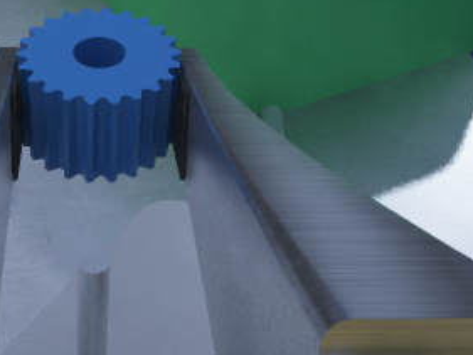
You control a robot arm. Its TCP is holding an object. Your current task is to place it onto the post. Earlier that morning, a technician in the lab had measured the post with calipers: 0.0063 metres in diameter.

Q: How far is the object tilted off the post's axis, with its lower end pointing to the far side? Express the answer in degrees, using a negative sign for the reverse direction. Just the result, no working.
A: 0
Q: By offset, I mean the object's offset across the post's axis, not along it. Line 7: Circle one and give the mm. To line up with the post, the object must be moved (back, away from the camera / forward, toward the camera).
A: Forward, toward the camera, 0.6 mm
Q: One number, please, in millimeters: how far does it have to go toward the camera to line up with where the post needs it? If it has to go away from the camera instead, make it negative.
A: +0.6 mm
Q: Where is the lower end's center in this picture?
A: (97, 128)
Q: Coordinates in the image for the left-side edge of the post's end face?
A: (77, 260)
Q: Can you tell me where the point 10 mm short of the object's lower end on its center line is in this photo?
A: (98, 82)
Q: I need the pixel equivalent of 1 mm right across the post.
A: 5.3
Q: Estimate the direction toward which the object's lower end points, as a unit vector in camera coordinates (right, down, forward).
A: [-0.02, 0.80, 0.60]
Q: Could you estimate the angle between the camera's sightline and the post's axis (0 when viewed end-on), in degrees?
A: 41
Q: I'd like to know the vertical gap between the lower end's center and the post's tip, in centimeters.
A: 3.25
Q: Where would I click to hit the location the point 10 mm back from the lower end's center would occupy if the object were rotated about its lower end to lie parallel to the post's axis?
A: (98, 81)
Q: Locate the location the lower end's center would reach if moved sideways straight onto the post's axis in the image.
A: (96, 131)
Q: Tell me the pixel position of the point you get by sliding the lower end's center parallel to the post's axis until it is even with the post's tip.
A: (95, 258)
